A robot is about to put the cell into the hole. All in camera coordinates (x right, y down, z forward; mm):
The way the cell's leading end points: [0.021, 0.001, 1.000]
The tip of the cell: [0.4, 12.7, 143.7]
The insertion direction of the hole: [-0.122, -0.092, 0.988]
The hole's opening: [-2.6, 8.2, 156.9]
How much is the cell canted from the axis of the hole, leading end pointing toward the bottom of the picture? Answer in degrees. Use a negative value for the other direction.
5
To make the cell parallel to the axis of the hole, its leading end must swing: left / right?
Left
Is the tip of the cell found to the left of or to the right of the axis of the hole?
Right
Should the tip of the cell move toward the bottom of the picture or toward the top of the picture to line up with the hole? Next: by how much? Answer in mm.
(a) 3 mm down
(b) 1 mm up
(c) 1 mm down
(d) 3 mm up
d
